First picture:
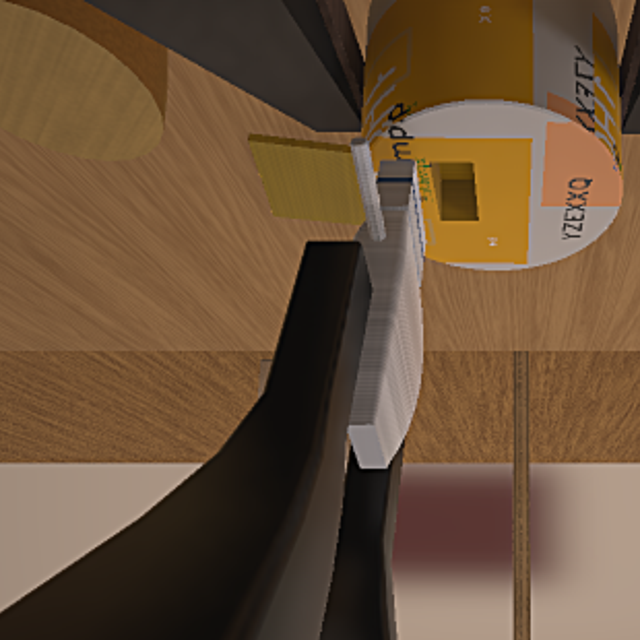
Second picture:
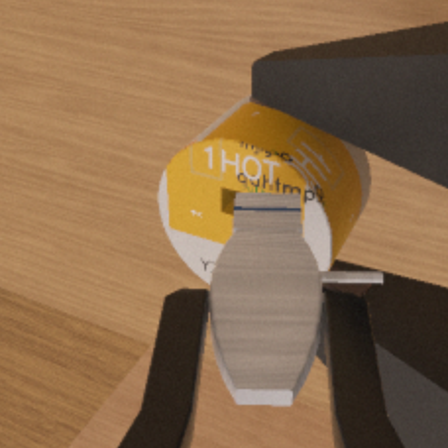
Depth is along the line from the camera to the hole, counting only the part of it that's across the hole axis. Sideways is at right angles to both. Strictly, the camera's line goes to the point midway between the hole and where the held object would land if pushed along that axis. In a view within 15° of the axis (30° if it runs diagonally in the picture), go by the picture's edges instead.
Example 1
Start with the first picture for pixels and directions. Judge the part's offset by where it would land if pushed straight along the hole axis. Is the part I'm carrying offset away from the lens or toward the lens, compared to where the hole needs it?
It's offset toward the lens.
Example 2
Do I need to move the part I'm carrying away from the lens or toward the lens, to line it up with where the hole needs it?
I need to move it away from the lens.
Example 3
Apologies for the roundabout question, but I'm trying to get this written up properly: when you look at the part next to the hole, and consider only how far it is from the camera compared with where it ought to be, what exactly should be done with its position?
Move it farther from the camera
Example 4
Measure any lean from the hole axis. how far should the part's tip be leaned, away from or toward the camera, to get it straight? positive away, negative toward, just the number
-24°
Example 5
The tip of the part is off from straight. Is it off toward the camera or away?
away
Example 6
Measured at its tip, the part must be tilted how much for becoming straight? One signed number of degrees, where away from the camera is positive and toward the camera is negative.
-24°
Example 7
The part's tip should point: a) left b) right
a
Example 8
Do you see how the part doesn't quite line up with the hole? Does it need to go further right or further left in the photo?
It needs to go further right.
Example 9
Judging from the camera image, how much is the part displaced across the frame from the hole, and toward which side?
6.1 mm toward the left
